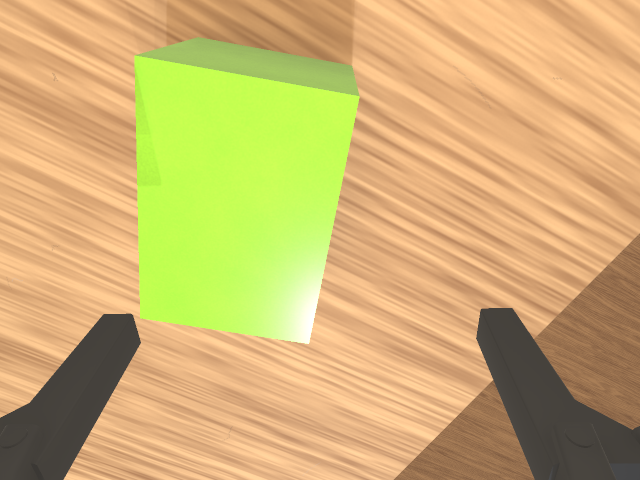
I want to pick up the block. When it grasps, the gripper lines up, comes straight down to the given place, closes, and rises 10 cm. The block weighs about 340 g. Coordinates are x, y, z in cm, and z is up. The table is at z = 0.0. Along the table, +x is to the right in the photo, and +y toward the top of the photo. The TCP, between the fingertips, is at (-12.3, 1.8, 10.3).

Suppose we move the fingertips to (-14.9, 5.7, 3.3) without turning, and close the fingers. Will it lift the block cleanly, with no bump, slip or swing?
Yes
